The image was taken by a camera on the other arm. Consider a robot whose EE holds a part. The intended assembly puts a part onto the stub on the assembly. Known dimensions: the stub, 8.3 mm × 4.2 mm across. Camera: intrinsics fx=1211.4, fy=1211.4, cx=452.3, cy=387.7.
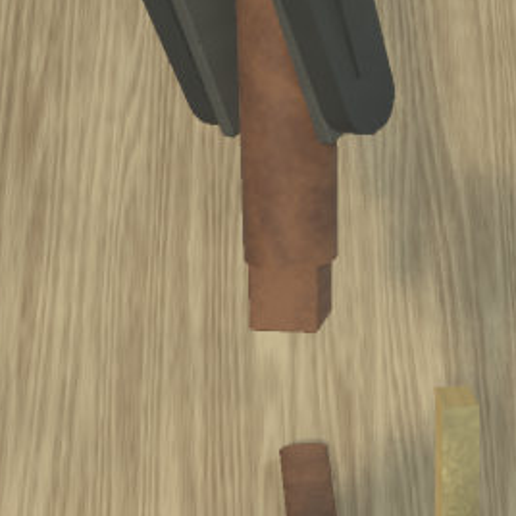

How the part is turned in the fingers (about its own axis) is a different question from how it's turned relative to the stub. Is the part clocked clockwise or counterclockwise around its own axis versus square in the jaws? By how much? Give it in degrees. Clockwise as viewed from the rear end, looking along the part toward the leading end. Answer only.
Counterclockwise, 31 deg
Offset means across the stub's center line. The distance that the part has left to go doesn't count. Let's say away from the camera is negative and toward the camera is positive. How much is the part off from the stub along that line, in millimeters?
-35.1 mm
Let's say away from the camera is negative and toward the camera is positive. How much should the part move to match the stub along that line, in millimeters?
+35.1 mm
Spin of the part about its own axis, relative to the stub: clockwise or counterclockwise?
Clockwise
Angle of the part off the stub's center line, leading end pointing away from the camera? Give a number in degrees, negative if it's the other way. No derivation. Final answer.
1
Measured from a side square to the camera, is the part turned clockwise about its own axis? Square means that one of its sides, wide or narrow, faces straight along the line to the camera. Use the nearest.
Yes
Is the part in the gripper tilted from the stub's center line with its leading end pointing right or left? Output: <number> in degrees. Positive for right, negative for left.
-1
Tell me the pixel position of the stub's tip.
(456, 396)
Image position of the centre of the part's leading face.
(292, 320)
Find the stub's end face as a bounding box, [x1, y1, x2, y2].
[434, 385, 479, 407]
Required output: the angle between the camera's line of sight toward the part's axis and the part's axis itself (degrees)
75 deg
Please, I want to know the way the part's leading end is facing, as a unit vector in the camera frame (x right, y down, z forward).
[-0.02, 0.95, 0.30]
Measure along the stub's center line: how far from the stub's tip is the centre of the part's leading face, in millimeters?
1.1 mm
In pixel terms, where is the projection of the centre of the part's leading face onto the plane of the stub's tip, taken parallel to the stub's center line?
(292, 327)
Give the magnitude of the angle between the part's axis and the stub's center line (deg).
2 deg
